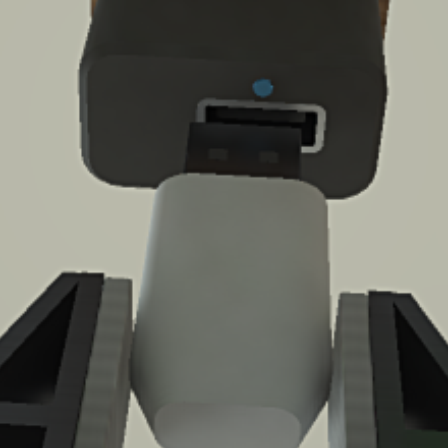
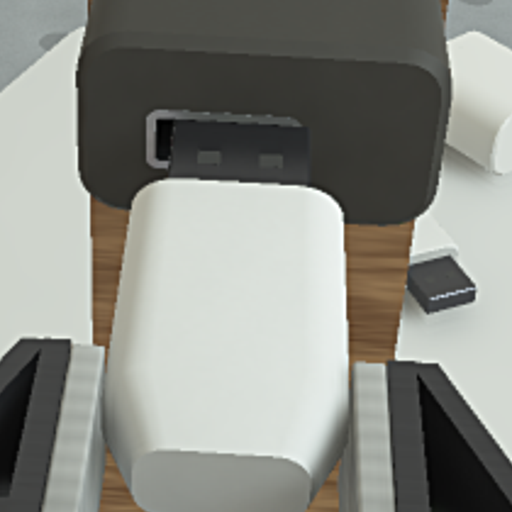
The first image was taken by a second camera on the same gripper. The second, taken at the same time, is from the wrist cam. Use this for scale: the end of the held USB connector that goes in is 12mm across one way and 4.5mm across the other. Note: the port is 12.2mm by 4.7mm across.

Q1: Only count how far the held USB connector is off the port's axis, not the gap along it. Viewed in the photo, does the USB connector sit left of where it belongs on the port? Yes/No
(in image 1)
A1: Yes

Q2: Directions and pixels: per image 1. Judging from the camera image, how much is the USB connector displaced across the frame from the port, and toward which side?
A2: 1.7 mm toward the left

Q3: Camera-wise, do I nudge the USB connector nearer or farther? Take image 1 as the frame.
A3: nearer

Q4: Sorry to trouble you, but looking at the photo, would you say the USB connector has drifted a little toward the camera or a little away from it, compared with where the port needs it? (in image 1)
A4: away
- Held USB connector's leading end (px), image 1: (244, 140)
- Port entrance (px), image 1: (260, 125)
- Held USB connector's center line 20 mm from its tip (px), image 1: (236, 265)
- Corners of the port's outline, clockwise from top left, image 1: (204, 104), (318, 111), (314, 146), (203, 140)
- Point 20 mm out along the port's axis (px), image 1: (255, 248)
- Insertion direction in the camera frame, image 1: [0.06, -0.59, 0.81]
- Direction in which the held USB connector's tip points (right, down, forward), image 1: [0.06, -0.59, 0.81]
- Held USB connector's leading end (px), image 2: (241, 142)
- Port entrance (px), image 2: (222, 143)
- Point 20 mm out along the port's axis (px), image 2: (211, 287)
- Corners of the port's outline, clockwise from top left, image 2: (155, 117), (292, 125), (289, 168), (154, 160)
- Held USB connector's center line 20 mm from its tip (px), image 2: (232, 289)
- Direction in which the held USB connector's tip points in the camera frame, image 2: [0.06, -0.59, 0.81]
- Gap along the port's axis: 1.3 mm
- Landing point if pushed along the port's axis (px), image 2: (241, 134)
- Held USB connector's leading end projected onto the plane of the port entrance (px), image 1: (244, 133)

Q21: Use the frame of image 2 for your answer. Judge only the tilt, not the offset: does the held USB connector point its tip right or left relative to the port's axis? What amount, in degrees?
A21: 0°

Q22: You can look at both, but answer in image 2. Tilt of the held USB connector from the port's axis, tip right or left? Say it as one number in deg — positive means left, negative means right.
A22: 0
